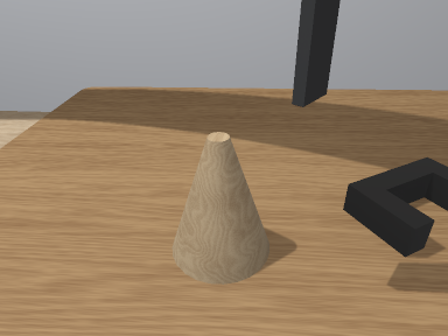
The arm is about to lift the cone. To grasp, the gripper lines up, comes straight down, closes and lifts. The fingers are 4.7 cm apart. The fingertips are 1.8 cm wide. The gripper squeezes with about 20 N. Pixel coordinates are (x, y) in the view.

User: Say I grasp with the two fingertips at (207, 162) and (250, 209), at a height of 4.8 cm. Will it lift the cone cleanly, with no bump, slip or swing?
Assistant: Yes
